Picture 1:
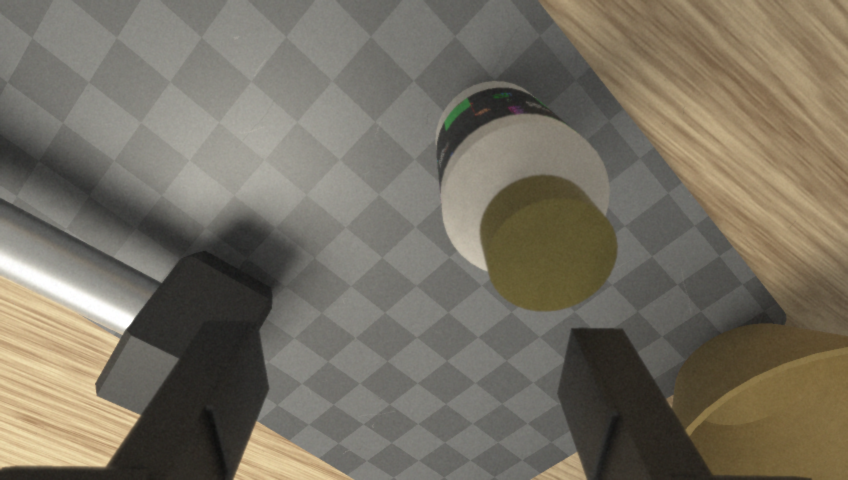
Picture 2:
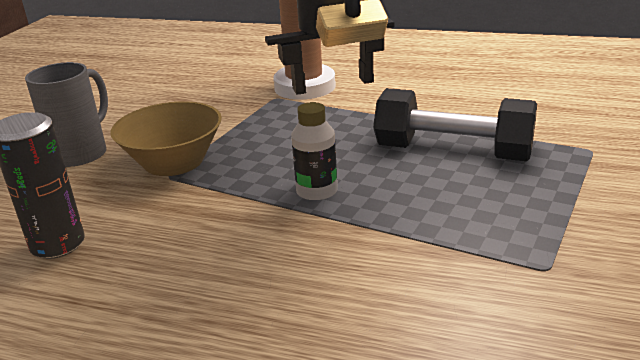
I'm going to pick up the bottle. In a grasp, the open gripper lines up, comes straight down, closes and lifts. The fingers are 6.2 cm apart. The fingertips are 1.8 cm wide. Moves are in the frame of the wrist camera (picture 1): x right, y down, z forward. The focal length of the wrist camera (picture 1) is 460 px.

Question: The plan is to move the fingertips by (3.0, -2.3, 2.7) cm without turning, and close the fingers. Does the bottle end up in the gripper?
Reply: Yes.
